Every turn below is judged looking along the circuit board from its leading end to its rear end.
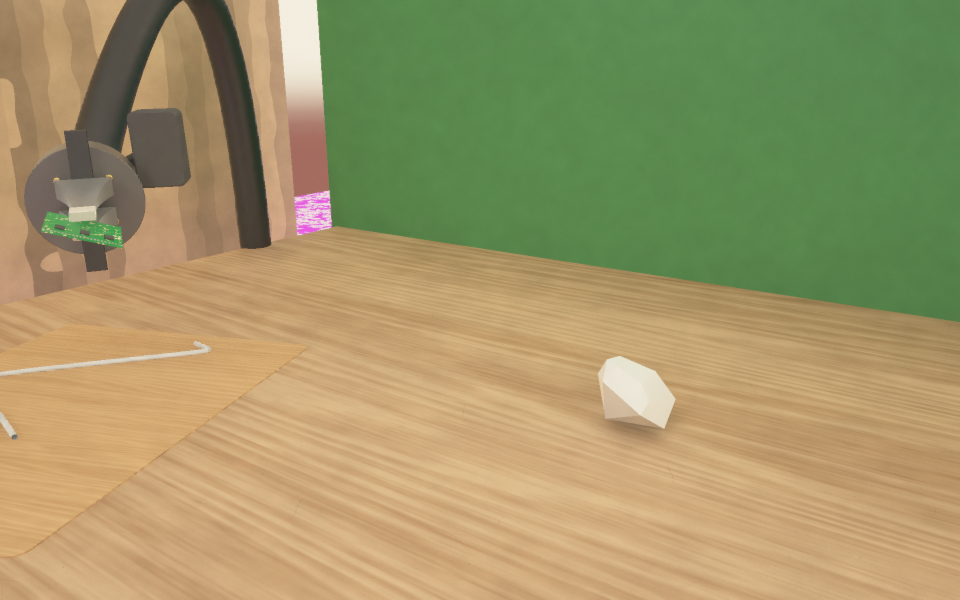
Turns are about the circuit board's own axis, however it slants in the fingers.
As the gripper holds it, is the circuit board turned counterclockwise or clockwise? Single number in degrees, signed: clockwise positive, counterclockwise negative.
19.0
